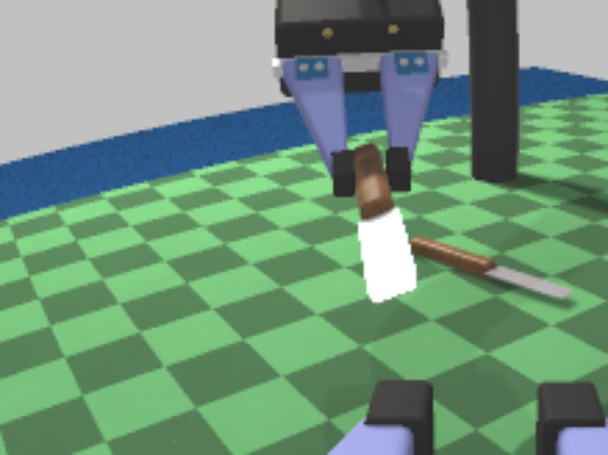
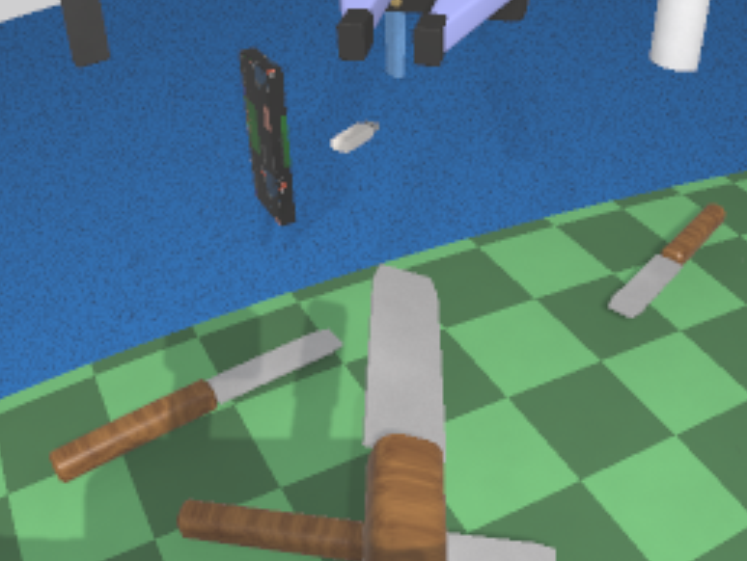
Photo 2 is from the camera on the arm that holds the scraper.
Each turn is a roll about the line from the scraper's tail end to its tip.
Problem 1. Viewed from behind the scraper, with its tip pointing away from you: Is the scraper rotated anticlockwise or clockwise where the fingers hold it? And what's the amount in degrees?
19 deg clockwise

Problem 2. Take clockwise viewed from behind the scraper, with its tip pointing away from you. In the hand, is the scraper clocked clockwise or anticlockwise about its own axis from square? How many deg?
19 deg clockwise
